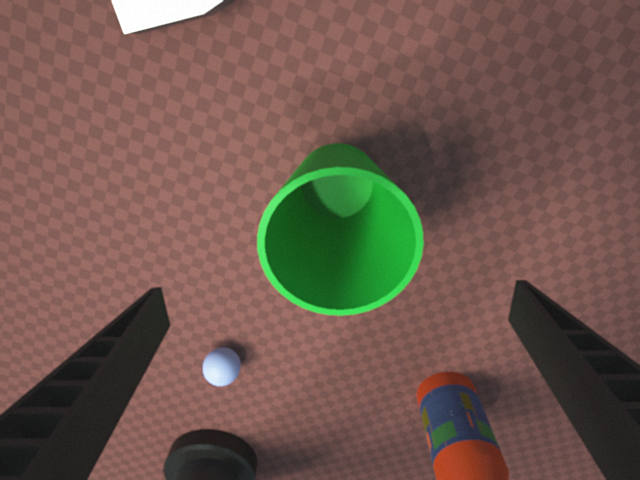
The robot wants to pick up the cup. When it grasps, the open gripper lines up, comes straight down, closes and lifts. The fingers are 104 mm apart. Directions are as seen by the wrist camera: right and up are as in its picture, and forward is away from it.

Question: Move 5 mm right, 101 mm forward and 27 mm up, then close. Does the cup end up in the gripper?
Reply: Yes

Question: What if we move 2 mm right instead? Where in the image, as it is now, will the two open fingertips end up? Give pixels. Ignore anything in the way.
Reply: (172, 306) and (517, 300)

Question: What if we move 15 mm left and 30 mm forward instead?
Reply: (155, 293) and (432, 288)

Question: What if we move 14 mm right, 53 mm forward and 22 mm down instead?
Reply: (244, 338) and (488, 335)

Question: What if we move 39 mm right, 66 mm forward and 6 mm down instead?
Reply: (302, 297) and (529, 292)

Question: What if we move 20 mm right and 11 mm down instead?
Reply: (232, 342) and (580, 337)

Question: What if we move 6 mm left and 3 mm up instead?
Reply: (145, 296) and (490, 290)

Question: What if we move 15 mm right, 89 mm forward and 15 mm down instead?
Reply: (258, 307) and (460, 304)

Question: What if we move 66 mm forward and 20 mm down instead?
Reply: (218, 326) and (444, 323)
